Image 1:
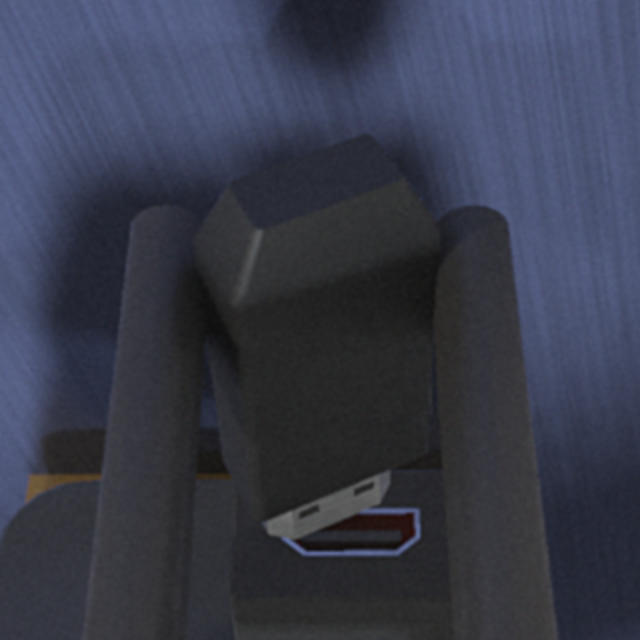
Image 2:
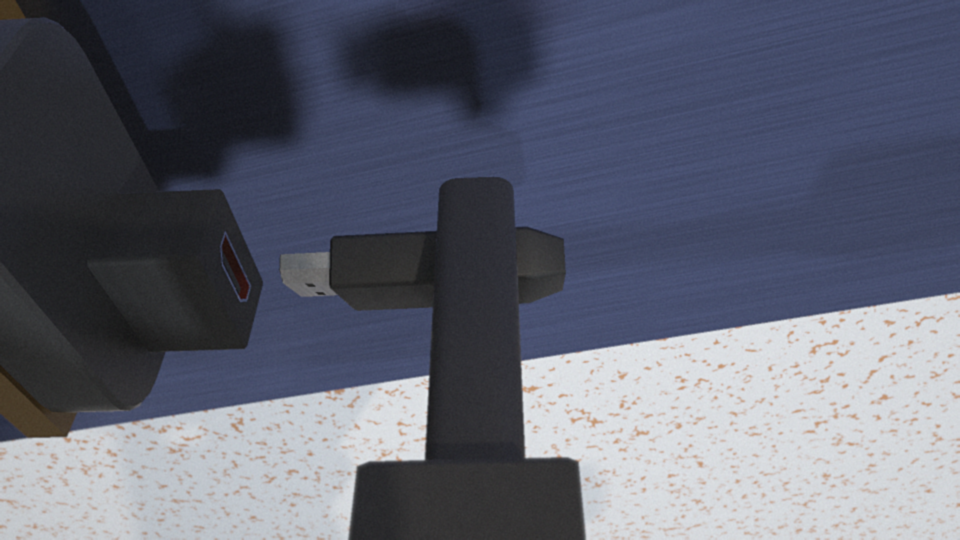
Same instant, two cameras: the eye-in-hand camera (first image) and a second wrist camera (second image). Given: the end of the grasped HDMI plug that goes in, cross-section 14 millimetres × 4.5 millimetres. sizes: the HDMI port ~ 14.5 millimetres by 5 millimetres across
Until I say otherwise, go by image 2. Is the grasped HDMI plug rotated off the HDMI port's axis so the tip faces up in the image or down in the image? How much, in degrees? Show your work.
Tip at (292, 278)
30 mm back along its center line: (462, 270)
If it were straight, that would be at (462, 271)
The difference has a component of 1.6 px up in the image
At about 5.78 px/mm, that's 1.6 / 5.78 = 0.3 mm
Its rear end leans asin(0.3 / 30) = 1° that way, so its tip points down in the image
=> down, 1°

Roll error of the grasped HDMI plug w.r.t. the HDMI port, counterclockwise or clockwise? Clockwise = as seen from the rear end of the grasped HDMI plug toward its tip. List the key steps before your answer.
Across its tip, its midline runs from (291, 290) to (292, 265)
Matched to the HDMI port, that would run from (289, 287) to (294, 268)
So it's rolled about 26° counterclockwise
=> counterclockwise

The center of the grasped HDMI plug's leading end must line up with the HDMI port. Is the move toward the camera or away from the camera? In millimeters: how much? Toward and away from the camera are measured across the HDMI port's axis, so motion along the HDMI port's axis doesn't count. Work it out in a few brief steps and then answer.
Image 2: tip at (292, 278), HDMI port at (234, 271)
Image 1: tip at (328, 505), HDMI port at (350, 532)
Let g be the gap along the axis, d the offset away from image 2's camera, and s the offset downward in image 2
s ≈ 1.5 mm
In image 2 it looks 9.5 mm out along the axis: 0.93 g + 0.36 d = 9.5
In image 1 it looks -2.4 mm across the axis (right is positive): 0.74 d + 0.67 s = -2.4
Solving: g = 12.0 mm, d = -4.6 mm
=> away, 4.6 mm

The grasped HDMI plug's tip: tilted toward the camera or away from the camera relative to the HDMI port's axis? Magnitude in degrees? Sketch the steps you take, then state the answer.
If it were straight, the grasped HDMI plug would be seen about 73° from end-on
It's seen about 72° from end-on
Its rear end leans 73 - 72 = 1° toward the camera, so its tip points away from the camera
=> away, 1°

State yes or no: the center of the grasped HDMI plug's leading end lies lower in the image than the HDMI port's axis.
yes
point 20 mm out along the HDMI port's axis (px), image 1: (351, 427)
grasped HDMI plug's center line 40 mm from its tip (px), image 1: (317, 243)
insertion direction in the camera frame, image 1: [0.01, 0.65, 0.76]
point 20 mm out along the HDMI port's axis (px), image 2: (343, 267)
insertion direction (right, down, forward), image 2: [-1.00, 0.04, 0.04]
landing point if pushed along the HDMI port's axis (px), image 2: (225, 280)
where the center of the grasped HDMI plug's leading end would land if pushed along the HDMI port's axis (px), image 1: (328, 564)

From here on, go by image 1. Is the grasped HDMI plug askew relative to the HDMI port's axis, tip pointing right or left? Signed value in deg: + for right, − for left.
1
